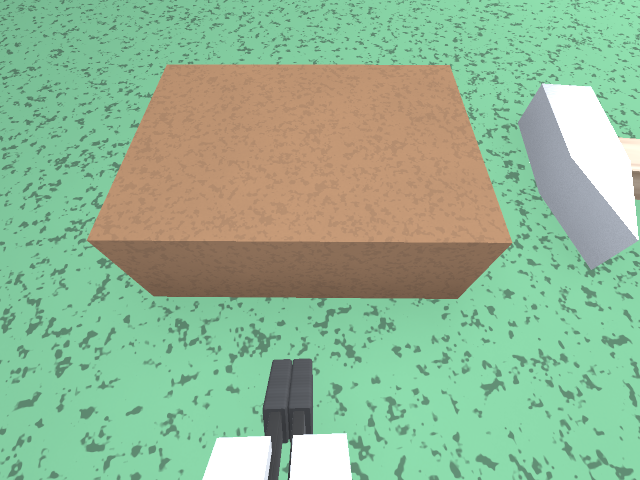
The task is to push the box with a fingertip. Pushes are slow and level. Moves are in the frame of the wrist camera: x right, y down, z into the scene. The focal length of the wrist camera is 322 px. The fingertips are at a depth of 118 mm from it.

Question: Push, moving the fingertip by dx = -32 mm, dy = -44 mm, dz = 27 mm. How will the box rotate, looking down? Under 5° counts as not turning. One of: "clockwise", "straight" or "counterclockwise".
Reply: clockwise
